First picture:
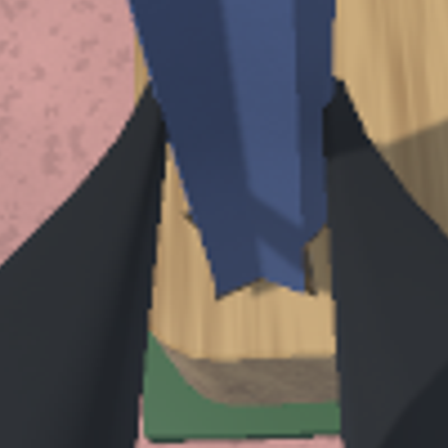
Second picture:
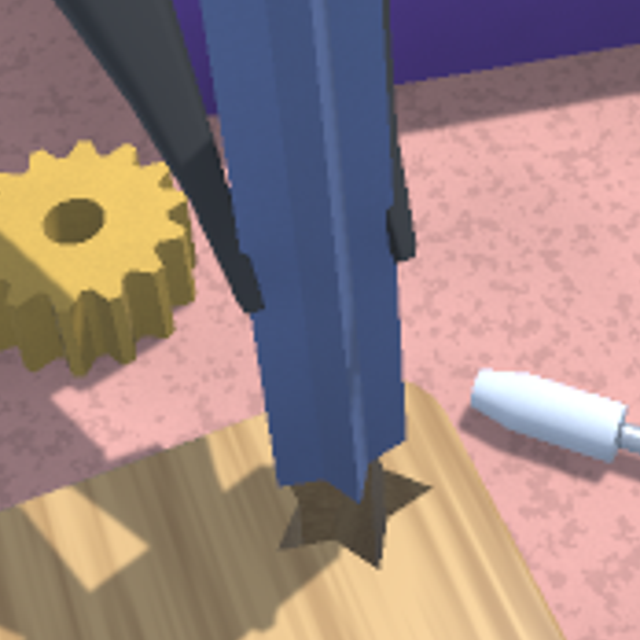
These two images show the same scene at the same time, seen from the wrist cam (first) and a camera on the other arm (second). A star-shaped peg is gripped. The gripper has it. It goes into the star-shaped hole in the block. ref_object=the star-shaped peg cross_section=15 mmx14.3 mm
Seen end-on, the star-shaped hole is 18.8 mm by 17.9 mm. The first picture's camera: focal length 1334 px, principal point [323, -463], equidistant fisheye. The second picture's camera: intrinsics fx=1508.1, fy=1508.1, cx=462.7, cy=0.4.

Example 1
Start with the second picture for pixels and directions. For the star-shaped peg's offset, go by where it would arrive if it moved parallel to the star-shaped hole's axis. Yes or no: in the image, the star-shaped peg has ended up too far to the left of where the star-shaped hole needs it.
Yes

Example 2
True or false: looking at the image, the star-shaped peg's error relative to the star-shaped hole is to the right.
False

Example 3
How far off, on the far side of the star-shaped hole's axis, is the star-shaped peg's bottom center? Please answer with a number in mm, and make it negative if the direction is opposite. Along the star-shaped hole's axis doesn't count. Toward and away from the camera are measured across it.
2

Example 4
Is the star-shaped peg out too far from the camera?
Yes

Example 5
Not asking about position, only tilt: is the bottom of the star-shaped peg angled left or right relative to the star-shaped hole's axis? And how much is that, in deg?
right, 1 degree

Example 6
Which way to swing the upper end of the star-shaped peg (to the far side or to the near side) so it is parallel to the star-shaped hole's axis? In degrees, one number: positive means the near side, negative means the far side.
0

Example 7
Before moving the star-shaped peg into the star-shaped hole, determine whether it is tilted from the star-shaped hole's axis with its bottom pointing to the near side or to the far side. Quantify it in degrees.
0 degrees
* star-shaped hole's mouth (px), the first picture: [263, 235]
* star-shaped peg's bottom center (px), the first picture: [260, 240]
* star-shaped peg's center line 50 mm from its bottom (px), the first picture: [237, 79]
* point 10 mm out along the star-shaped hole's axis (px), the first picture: [258, 212]
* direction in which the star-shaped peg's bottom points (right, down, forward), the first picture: [0.00, 0.71, 0.71]
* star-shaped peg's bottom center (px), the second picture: [336, 445]
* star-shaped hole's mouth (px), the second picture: [346, 496]
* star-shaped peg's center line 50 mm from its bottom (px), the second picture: [300, 127]
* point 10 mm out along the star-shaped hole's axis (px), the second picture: [342, 445]
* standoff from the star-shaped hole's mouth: 7 mm
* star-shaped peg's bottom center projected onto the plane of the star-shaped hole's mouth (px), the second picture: [338, 479]
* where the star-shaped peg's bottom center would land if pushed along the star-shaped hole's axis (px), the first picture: [263, 254]
